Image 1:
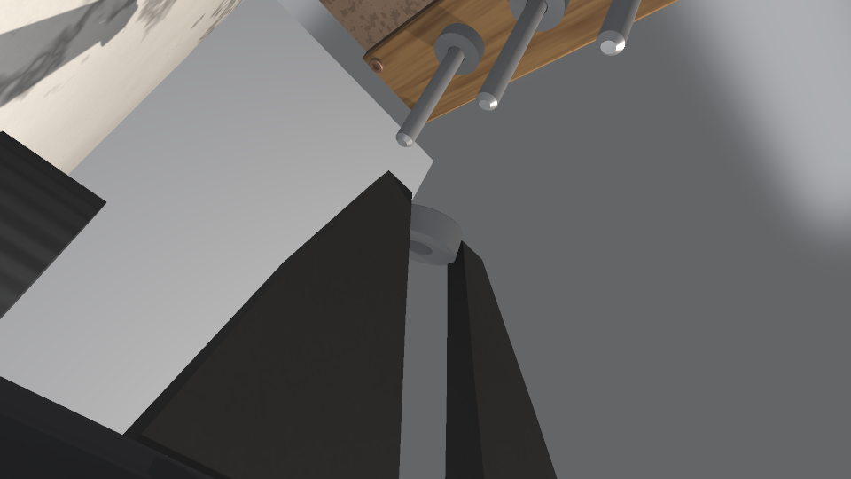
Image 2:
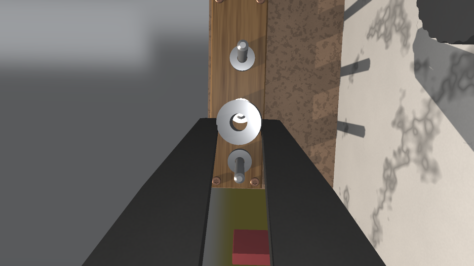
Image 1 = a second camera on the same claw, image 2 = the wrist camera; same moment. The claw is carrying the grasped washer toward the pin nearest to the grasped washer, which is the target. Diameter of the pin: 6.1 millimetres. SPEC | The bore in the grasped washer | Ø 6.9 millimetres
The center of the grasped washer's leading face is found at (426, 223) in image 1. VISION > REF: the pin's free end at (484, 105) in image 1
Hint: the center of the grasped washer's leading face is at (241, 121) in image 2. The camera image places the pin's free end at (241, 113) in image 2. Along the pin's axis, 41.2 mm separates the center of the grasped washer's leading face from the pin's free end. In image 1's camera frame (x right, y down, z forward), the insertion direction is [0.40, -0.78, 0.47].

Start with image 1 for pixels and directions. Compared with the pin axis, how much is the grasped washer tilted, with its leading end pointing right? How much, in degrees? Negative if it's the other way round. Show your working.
Leading end at (426, 223)
10 mm back along its center line: (412, 262)
If it were straight, that would be at (407, 258)
The difference has a component of 6.0 px right
At about 4.57 px/mm, that's 6.0 / 4.57 = 1.3 mm
Its rear end leans asin(1.3 / 10) = 7° that way, so its leading end points left
Final answer: -7

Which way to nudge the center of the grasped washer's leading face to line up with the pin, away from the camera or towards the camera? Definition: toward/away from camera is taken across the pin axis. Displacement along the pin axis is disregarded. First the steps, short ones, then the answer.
Leading end at (426, 223), pin at (484, 105)
Gap along the axis ≈ 41.2 mm
Pushed straight on, it lands at (488, 103)
Its miss has a component of 3.2 px towards the camera
Scale that way ≈ 2.73 px/mm
Offset = 3.2 / 2.73 = 1.2 mm
Final answer: Away

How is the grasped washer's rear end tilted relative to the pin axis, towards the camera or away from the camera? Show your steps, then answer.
If it were straight, the grasped washer would be seen about 60° from end-on
It's seen about 66° from end-on
Its rear end leans 66 - 60 = 6° away from the camera, so its leading end points towards the camera
Final answer: Away
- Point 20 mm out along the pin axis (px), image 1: (456, 158)
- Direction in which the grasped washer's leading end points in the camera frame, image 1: [0.30, -0.87, 0.38]
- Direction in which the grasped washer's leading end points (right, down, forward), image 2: [0.17, -0.08, 0.98]
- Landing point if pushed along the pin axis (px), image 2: (240, 116)

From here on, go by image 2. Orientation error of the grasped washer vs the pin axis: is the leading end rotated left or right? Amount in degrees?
9° right

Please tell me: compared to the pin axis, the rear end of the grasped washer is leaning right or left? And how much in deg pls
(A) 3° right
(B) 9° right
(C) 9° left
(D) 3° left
C

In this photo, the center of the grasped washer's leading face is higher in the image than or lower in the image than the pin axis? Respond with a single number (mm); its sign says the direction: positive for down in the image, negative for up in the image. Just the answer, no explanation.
+1.4

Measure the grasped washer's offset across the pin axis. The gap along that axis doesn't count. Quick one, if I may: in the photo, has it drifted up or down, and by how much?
Down, 1.4 mm

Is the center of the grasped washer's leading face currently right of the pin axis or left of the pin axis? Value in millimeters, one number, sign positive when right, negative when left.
-0.2
